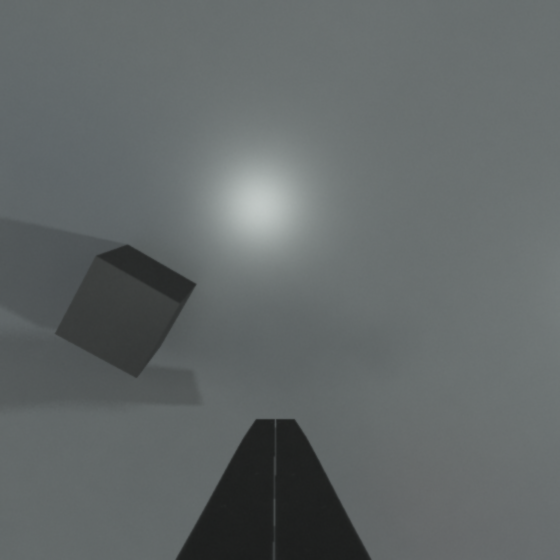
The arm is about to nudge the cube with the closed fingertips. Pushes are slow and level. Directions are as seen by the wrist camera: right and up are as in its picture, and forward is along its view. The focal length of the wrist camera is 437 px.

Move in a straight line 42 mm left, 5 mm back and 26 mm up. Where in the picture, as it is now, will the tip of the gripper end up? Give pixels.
(123, 349)

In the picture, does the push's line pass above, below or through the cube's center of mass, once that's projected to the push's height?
Below it

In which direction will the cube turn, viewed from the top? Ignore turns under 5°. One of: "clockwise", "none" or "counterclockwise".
clockwise

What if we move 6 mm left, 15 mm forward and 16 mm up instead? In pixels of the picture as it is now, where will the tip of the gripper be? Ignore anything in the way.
(258, 367)
